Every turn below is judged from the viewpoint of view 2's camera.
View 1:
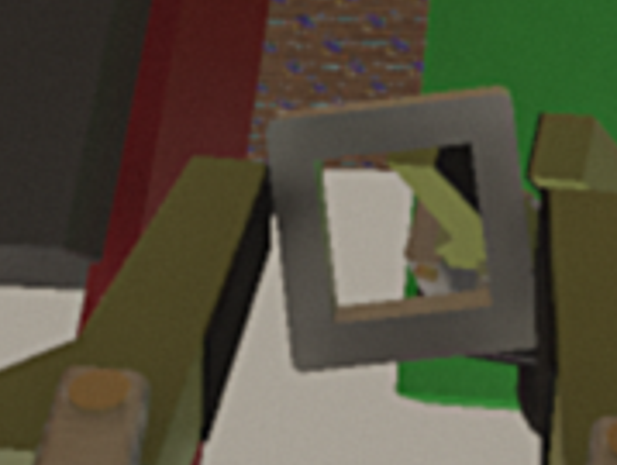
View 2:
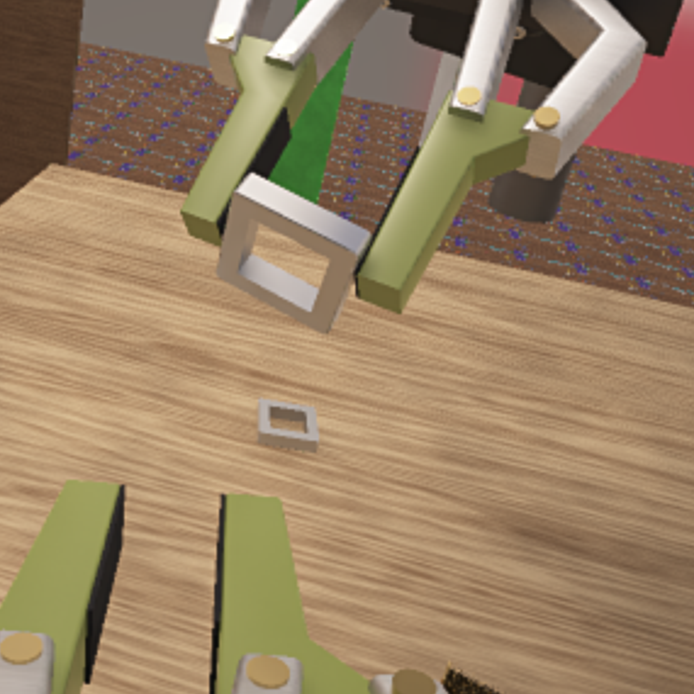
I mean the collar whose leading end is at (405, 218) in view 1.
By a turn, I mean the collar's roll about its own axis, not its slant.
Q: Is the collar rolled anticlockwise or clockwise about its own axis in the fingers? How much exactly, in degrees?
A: clockwise, 11°
